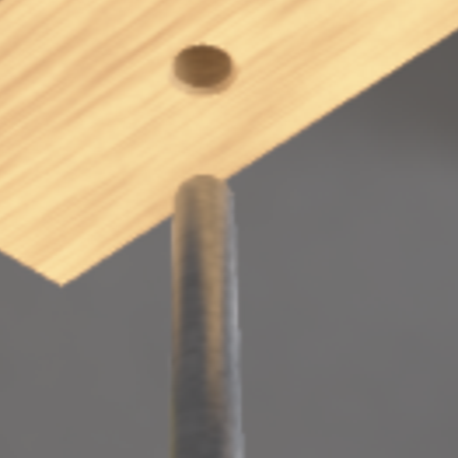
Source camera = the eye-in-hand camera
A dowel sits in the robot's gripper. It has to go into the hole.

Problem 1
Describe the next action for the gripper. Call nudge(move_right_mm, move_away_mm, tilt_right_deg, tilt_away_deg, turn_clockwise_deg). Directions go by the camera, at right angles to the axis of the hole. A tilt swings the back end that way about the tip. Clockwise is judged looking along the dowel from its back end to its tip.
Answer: nudge(0.0, -0.2, 0, 0, 0)
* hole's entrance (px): (202, 70)
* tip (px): (203, 181)
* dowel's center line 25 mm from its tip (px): (205, 426)
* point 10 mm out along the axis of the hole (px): (203, 144)
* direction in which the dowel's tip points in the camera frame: [0.00, -0.60, 0.80]
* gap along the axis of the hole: 0.0145 m
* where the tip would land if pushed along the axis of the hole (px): (202, 72)
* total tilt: 0.1 degrees
